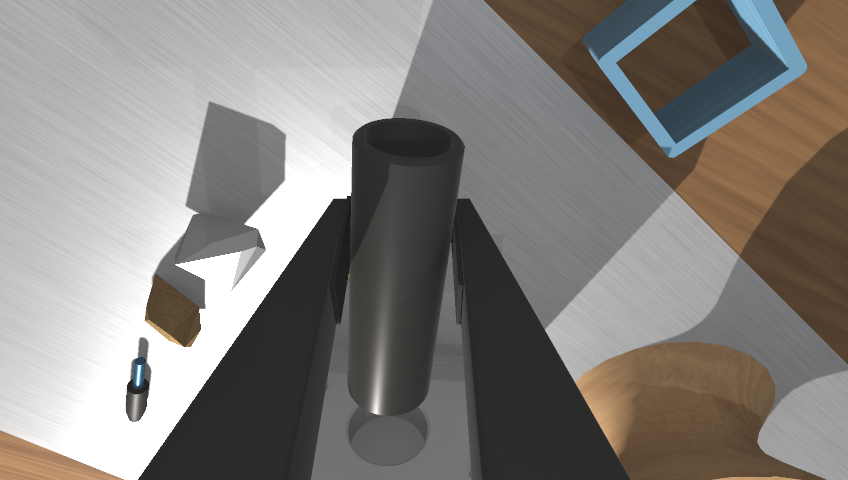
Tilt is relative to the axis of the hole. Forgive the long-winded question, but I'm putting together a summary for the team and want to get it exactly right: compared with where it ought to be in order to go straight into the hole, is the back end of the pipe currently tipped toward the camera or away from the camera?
Away

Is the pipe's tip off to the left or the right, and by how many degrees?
The left, 3°

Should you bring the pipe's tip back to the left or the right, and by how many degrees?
The right, 3°

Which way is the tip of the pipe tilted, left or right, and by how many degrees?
Left, 3 degrees
